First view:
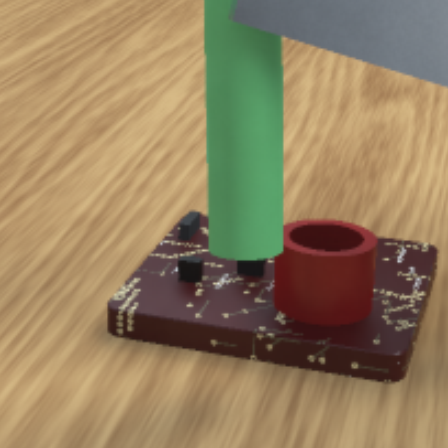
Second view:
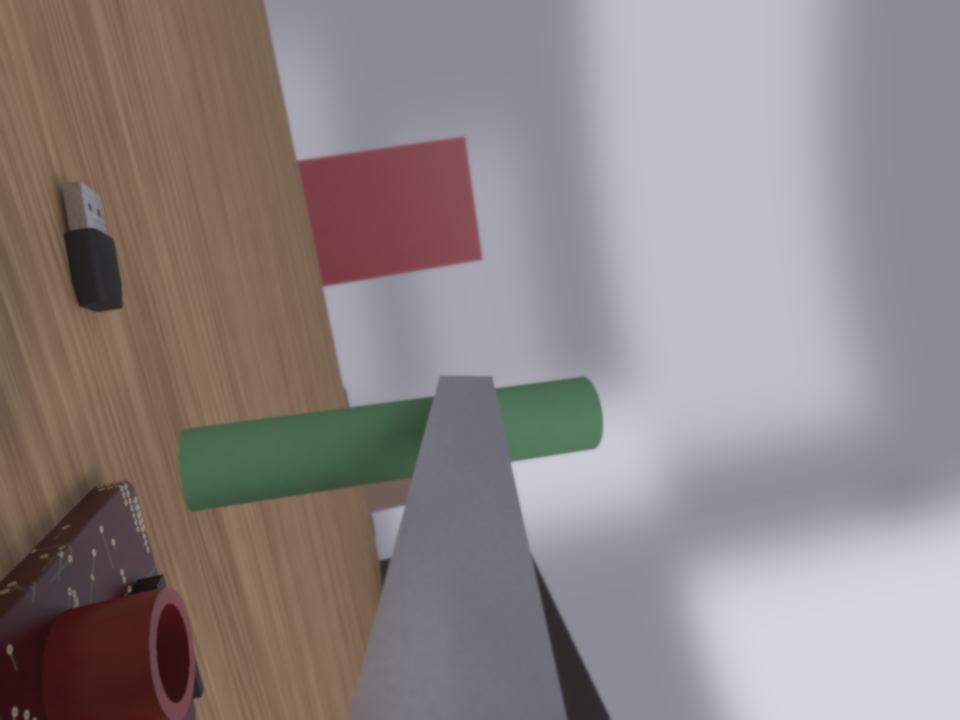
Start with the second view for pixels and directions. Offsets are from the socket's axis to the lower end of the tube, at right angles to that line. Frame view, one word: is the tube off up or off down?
up
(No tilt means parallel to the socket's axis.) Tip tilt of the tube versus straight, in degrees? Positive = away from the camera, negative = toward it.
-5°
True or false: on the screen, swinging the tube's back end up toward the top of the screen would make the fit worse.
False
